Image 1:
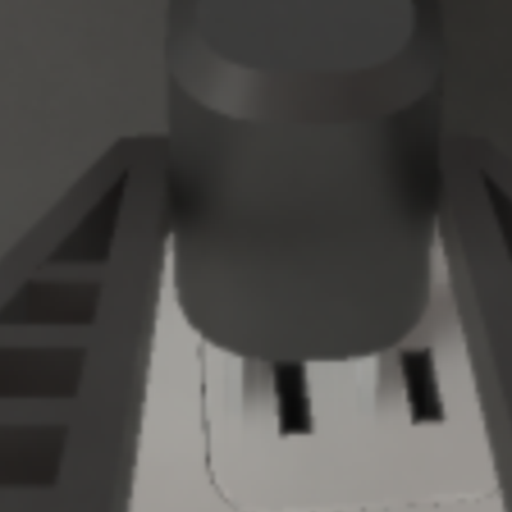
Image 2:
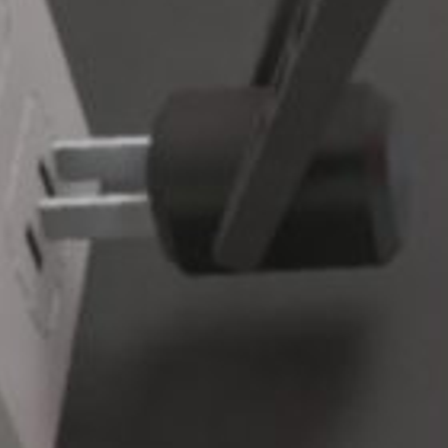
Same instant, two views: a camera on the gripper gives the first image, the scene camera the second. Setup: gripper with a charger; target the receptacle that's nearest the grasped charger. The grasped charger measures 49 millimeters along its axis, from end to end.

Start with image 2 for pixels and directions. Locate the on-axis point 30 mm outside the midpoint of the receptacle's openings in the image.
[256, 202]
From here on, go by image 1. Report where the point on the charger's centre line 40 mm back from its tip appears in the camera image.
[303, 75]
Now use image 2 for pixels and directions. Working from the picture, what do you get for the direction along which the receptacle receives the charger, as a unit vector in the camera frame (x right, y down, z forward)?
[-1.00, 0.06, 0.01]
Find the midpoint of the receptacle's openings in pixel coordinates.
[40, 215]
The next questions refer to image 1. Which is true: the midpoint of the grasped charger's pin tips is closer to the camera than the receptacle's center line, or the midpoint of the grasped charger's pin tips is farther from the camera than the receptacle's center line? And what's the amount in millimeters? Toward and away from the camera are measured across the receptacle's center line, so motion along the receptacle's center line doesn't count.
Farther, 0.1 mm
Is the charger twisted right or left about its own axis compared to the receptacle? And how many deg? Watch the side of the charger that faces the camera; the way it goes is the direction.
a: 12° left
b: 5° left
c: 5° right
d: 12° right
b
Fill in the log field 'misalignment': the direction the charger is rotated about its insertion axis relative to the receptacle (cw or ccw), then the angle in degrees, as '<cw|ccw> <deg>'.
cw 5
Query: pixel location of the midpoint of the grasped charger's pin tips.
[300, 386]
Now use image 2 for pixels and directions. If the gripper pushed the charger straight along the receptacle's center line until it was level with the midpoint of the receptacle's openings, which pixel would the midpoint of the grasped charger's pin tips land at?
[47, 191]
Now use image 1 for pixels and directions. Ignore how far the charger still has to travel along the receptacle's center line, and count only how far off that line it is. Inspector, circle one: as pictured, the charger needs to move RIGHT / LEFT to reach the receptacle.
Right
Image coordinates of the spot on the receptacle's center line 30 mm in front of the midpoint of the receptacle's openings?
[363, 164]
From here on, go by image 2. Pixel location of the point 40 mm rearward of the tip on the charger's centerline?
[333, 176]
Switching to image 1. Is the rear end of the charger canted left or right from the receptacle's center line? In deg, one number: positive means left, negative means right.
0
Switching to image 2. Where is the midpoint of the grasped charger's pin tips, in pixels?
[49, 191]
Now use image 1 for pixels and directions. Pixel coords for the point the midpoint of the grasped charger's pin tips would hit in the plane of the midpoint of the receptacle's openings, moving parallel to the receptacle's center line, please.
[300, 387]
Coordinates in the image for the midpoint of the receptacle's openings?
[357, 391]
